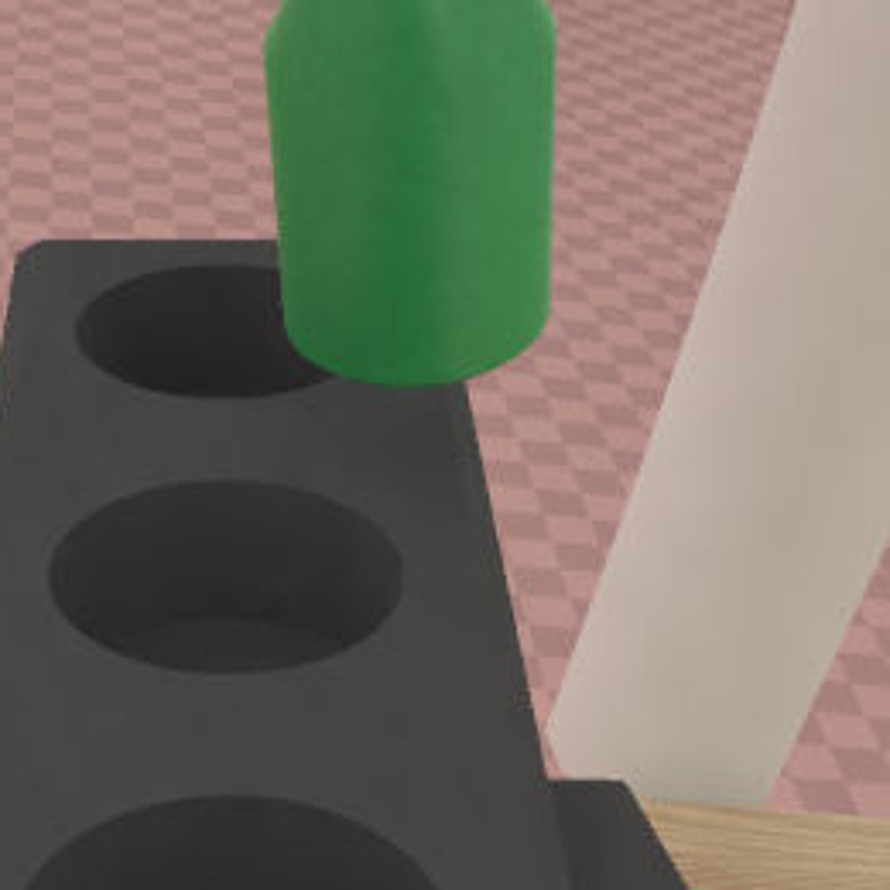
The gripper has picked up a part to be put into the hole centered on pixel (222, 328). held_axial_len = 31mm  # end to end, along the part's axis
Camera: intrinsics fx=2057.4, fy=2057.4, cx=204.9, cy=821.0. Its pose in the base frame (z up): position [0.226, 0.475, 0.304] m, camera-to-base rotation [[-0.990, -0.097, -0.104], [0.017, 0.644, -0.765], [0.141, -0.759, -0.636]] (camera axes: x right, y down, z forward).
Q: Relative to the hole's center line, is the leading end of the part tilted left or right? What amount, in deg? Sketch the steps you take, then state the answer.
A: Leading end at [416, 319]
10 mm back along its center line: [411, 123]
If it were straight, that would be at [431, 113]
The difference has a component of 20.7 px left
At about 22.47 px/mm, that's 20.7 / 22.47 = 0.9 mm
Its back end leans asin(0.9 / 10) = 5° that way, so its leading end points right
Answer: 5 deg right
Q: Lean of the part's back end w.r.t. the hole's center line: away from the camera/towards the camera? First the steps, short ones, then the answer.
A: If it were straight, the part would be seen about 64° from end-on
It's seen about 58° from end-on
Its back end leans 64 - 58 = 6° towards the camera, so its leading end points away from the camera
Answer: Towards
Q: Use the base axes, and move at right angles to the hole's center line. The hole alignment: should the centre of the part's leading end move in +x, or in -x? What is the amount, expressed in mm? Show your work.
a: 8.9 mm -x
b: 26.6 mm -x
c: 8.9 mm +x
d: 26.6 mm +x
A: Move right ≈ -9.8 mm, along [-0.99, 0.07, 0.14]
Move away from the camera ≈ 11.4 mm, along [-0.07, -1.00, 0.00]
x: -9.8 × -0.99 + 11.4 × -0.07 = 8.9 mm
Answer: c
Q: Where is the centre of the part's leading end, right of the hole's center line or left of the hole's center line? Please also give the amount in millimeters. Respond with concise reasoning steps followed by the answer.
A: Leading end at [416, 319], hole at [222, 328]
Gap along the axis ≈ 6.3 mm
Pushed straight in, it lands at [408, 436]
Its miss has a component of 189.0 px right
Scale that way ≈ 19.21 px/mm
Offset = 189.0 / 19.21 = 9.8 mm
Answer: 9.8 mm right
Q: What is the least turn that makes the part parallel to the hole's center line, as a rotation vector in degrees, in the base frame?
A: [5, -6, -1]
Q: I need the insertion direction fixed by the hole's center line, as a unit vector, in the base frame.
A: [-0.14, 0.01, -0.99]
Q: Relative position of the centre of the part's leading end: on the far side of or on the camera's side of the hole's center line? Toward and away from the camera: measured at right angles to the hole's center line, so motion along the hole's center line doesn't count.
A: Camera's side
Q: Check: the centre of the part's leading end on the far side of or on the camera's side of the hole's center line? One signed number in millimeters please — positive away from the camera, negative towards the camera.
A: -11.4
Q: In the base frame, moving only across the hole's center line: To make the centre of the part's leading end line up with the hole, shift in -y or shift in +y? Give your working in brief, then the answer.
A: Move right ≈ -9.8 mm, along [-0.99, 0.07, 0.14]
Move away from the camera ≈ 11.4 mm, along [-0.07, -1.00, 0.00]
y: -9.8 × 0.07 + 11.4 × -1.0 = -12.1 mm
Answer: -y
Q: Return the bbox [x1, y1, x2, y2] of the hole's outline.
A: [75, 265, 371, 398]
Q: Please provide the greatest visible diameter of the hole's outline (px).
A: 296
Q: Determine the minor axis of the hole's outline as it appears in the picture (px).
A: 134
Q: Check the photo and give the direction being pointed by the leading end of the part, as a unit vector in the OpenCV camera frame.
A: [0.10, 0.70, 0.71]
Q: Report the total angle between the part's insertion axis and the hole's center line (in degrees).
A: 8
